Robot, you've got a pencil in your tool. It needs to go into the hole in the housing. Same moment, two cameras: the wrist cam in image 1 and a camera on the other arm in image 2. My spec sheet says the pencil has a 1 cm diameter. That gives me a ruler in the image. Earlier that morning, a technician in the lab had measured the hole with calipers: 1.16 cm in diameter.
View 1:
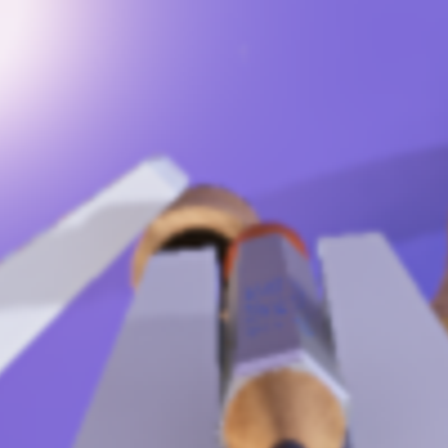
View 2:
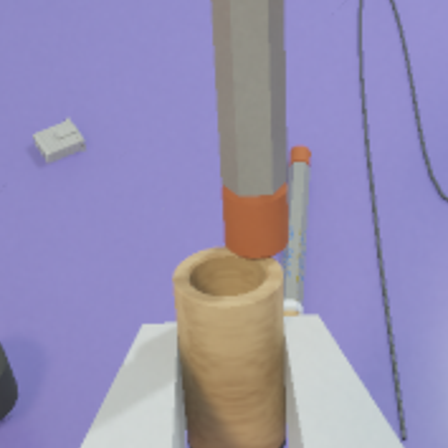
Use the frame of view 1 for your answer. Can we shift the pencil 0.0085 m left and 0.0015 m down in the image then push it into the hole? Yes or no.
Yes. It's already straight, so go ahead.
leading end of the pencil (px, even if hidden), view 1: x=267, y=260
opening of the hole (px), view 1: x=199, y=273
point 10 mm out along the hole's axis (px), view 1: x=197, y=283
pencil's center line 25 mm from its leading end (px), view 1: x=270, y=287
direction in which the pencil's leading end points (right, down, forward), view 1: [-0.06, -0.12, 0.99]
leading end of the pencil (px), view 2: x=256, y=246
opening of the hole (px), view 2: x=227, y=273
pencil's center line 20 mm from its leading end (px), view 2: x=252, y=129
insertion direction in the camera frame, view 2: [0.02, 0.81, 0.58]
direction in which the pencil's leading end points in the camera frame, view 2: [0.02, 0.81, 0.58]
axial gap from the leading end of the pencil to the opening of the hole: 0.0002 m
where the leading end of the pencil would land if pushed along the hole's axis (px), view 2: x=256, y=247
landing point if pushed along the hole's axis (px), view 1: x=267, y=260
